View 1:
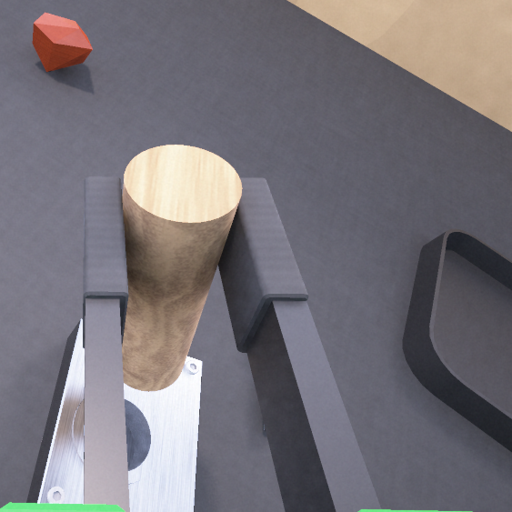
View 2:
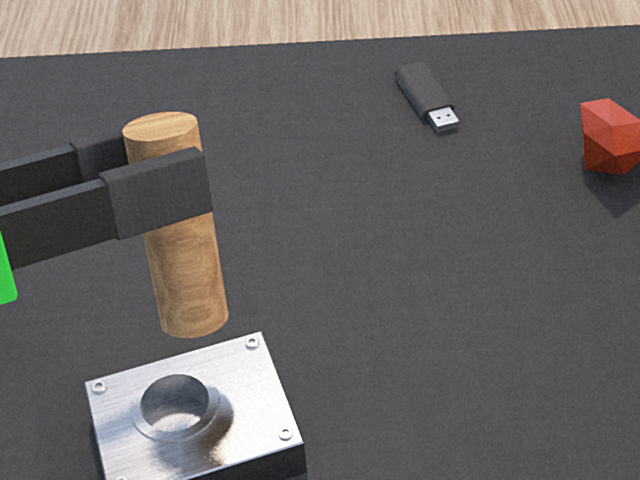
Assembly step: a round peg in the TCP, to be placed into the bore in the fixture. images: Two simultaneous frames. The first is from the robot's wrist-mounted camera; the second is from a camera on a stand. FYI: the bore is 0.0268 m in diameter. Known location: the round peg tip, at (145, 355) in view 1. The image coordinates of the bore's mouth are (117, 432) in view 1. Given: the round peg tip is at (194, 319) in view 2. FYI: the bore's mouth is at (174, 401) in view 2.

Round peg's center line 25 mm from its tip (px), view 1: (154, 314)
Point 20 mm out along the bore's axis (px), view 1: (138, 418)
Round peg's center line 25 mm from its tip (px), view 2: (184, 260)
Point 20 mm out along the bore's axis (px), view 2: (166, 371)
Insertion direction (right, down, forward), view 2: [0.04, 0.69, 0.72]
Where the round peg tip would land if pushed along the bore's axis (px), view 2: (207, 378)
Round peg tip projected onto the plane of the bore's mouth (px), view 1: (108, 390)
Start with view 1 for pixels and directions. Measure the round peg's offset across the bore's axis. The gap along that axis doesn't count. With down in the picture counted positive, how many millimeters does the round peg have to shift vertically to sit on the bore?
15.7 mm
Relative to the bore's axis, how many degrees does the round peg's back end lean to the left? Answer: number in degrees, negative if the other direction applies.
17
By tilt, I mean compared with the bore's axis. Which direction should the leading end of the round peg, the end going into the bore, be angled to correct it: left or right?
left
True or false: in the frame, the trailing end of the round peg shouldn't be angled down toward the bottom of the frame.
False
